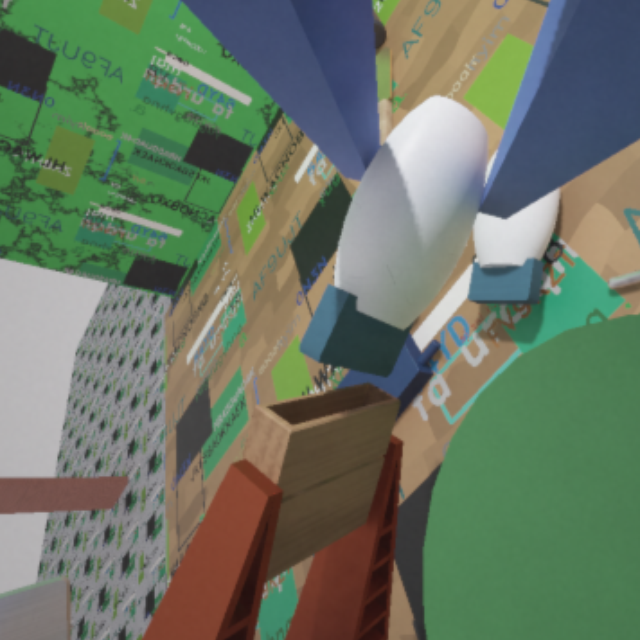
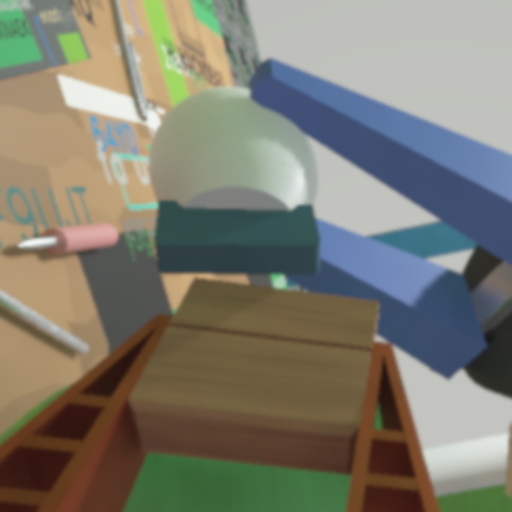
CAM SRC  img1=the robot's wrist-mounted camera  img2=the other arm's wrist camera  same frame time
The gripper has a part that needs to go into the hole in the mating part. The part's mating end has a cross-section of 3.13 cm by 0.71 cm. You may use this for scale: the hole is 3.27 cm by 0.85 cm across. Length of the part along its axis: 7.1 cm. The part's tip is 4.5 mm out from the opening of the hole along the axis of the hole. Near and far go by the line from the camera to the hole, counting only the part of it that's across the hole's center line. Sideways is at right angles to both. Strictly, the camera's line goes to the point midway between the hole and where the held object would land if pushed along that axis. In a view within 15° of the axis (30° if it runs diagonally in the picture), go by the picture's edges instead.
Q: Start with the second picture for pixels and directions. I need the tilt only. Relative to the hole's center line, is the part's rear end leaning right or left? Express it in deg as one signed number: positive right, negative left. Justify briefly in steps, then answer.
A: Tip at (240, 259)
50 mm back along its center line: (235, 152)
If it were straight, that would be at (288, 157)
The difference has a component of 52.1 px left
At about 4.25 px/mm, that's 52.1 / 4.25 = 12.3 mm
Its rear end leans asin(12.3 / 50) = 14° that way, so its tip points right
Answer: -14

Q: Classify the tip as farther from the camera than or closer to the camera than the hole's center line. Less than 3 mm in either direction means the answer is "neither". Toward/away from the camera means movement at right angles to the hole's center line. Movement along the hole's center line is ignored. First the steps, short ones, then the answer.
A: The second picture: tip at (240, 259), hole at (288, 312)
The first picture: tip at (347, 365), hole at (336, 401)
Let g be the gap along the axis, d the offset away from the second picture's camera, and s the offset to the right in the second picture
s ≈ -12.1 mm
In the second picture it looks 6.8 mm out along the axis: 0.6 g - 0.79 d - 0.06 s = 6.8
In the first picture it looks 9.3 mm out along the axis: 0.91 g - 0.14 d - 0.38 s = 9.3
Solving: g = 4.5 mm, d = -4.3 mm
Answer: closer

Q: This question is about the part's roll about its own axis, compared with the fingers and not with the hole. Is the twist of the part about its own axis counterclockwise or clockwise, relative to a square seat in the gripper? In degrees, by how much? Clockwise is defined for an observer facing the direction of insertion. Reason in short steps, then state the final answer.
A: Across its tip, its midline runs from (160, 259) to (317, 260)
Square in the fingers, that would run from (166, 225) to (306, 290)
So it's rolled about 29° clockwise
Answer: clockwise, 29°

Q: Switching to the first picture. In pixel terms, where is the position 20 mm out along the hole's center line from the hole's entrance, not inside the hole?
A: (358, 320)

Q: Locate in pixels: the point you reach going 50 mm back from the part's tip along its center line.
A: (426, 192)

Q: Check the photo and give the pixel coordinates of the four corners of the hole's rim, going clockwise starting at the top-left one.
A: (265, 406), (369, 384), (393, 398), (292, 425)

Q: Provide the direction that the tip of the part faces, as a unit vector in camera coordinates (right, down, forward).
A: [-0.41, 0.91, -0.09]

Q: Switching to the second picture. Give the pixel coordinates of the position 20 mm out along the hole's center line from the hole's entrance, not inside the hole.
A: (305, 260)

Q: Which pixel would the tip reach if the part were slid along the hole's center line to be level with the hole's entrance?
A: (235, 271)

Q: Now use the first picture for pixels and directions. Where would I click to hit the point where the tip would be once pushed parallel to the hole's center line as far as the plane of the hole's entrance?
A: (342, 381)
